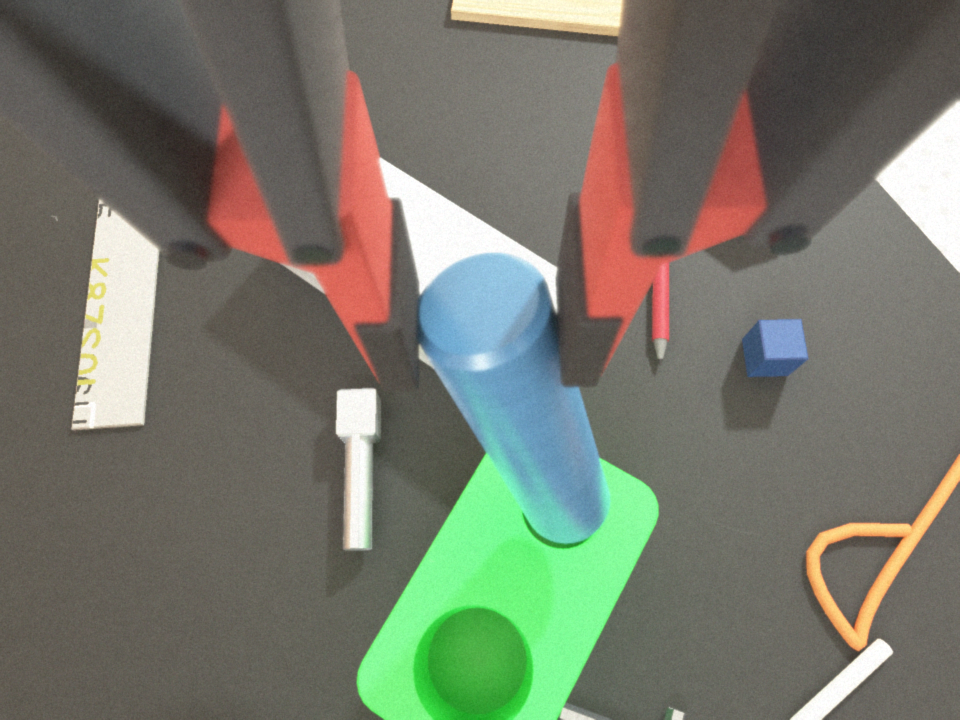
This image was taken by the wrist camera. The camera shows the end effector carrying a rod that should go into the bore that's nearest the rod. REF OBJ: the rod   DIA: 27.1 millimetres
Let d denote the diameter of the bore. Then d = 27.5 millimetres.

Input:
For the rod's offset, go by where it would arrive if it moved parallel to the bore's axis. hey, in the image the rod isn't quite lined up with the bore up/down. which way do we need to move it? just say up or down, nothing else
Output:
up

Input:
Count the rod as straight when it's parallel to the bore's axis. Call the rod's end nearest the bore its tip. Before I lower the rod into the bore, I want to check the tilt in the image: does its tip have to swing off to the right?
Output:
No

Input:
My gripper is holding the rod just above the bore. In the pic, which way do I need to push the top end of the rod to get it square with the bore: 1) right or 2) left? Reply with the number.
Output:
1

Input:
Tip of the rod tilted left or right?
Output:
Right

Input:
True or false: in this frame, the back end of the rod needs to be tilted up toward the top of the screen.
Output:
False

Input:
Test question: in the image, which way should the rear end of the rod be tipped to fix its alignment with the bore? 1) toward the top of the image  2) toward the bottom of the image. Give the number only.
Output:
2
